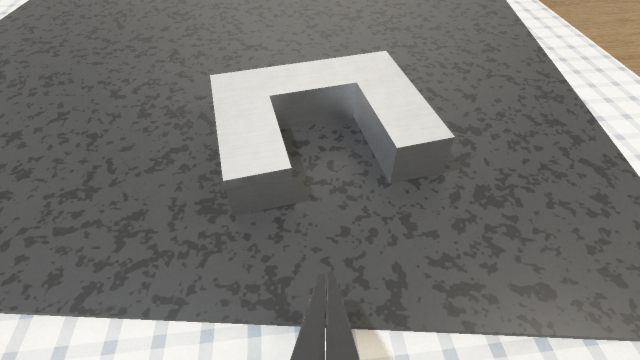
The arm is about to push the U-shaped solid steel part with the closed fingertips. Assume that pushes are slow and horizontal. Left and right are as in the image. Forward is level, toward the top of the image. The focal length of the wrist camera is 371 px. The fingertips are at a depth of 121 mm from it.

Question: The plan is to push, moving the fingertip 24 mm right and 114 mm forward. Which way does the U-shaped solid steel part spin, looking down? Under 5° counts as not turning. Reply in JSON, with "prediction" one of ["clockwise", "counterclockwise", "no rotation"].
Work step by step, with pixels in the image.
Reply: The push goes from (326, 294) to (368, 95).
In the image, it goes mostly up.
The center of mass is at (317, 114).
The push's line passes right of the center of mass.
Pushing up, right of the center of mass, turns it counterclockwise.
Answer: {"prediction": "counterclockwise"}
